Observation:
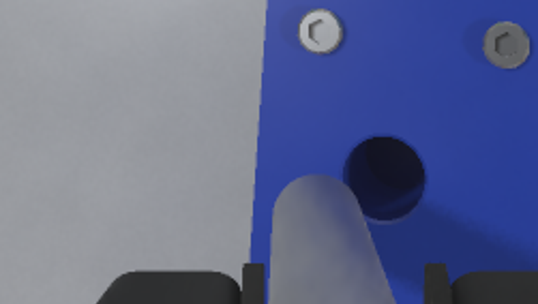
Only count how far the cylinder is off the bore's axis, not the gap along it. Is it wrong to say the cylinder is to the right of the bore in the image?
Yes
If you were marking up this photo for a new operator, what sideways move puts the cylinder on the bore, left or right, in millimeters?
Right, 4 mm
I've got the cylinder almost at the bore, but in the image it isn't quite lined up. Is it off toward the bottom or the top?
bottom
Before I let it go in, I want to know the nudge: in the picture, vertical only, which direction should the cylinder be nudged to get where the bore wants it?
Up
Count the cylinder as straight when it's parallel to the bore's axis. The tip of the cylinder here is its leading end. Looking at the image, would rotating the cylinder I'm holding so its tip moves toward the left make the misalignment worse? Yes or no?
Yes
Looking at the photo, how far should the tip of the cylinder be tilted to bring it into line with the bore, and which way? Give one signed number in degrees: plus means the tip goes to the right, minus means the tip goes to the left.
10°
